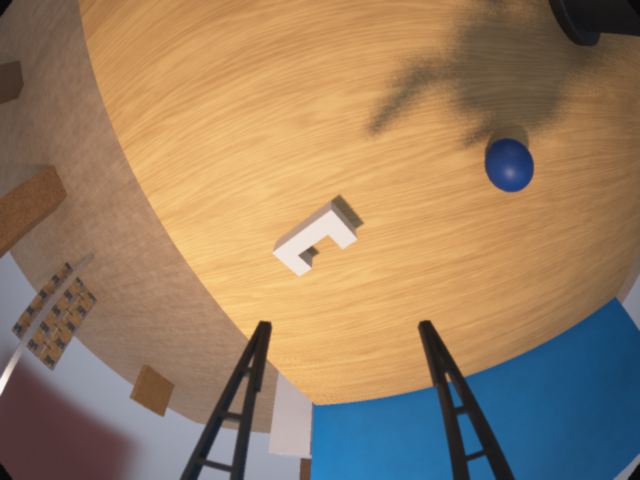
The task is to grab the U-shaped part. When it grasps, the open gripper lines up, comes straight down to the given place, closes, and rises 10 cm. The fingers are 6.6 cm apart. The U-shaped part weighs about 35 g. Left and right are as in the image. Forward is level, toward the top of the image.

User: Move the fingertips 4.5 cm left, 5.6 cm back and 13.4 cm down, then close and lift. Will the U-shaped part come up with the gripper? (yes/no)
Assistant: yes

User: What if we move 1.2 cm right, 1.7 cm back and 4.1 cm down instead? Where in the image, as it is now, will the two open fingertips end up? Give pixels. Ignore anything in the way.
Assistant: (306, 288) and (411, 287)

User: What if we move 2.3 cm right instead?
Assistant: (324, 326) and (460, 319)
